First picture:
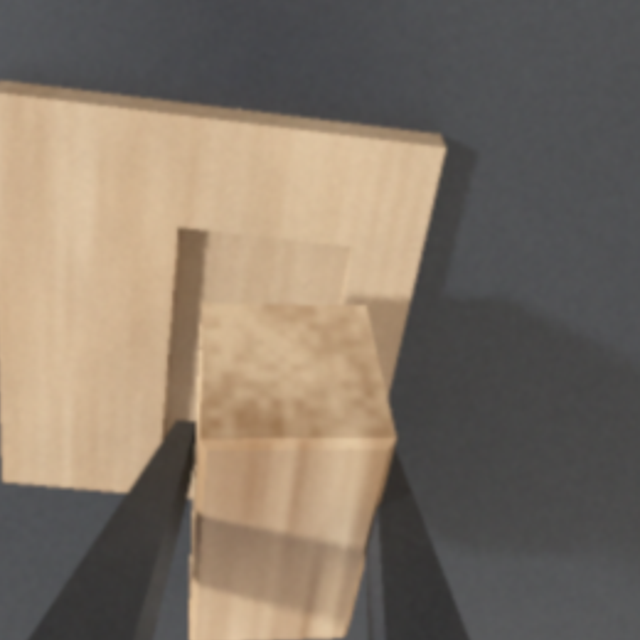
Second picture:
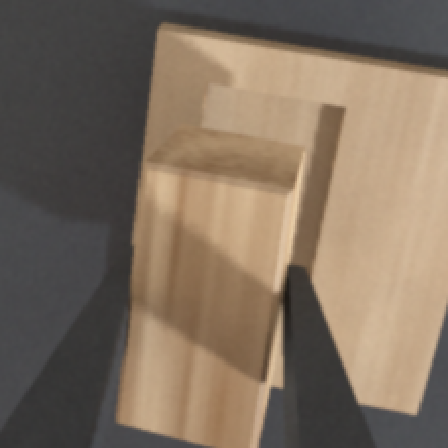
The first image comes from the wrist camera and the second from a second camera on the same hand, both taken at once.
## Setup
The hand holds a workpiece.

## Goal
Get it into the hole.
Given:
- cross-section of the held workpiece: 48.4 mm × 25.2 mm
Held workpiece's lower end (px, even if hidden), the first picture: (271, 406)
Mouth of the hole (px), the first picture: (250, 360)
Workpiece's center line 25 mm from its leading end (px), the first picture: (281, 544)
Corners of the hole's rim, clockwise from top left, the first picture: (177, 227), (354, 247), (311, 473), (159, 459)
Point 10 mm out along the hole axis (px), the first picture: (247, 397)
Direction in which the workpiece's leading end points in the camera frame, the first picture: [-0.09, -0.55, 0.83]
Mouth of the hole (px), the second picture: (256, 205)
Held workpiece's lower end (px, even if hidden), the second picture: (229, 246)
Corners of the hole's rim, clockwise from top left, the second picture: (205, 82), (346, 107), (303, 318), (175, 293)
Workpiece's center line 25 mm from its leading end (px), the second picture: (201, 309)
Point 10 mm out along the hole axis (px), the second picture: (253, 228)
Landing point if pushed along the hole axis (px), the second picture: (236, 211)
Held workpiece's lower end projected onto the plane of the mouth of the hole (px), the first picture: (274, 352)
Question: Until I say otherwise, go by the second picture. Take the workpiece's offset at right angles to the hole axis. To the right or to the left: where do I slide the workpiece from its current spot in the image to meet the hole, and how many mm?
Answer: To the right, 4.2 mm
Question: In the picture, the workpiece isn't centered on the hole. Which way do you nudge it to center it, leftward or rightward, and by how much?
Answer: Rightward, 4.2 mm
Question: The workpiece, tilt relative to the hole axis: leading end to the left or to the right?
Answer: Right
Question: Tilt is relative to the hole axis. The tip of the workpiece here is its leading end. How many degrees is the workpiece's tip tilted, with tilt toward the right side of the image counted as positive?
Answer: 6°
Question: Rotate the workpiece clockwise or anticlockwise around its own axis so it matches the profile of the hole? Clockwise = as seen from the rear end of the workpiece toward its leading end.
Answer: Clockwise
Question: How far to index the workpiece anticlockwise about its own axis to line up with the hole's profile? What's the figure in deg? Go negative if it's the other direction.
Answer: -2
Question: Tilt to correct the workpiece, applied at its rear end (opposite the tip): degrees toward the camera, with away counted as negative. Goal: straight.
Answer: -7°
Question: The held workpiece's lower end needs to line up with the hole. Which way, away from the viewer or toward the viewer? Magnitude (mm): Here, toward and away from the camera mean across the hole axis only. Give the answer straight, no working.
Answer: Toward, 2.4 mm
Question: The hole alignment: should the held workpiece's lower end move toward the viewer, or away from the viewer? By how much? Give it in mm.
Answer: Toward, 2.4 mm
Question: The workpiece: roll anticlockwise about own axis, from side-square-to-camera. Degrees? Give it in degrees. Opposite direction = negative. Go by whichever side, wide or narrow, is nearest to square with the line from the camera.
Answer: 15
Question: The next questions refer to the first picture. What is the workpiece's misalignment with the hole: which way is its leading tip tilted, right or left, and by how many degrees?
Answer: Left, 5 degrees
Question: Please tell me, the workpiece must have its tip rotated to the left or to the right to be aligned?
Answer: To the right.
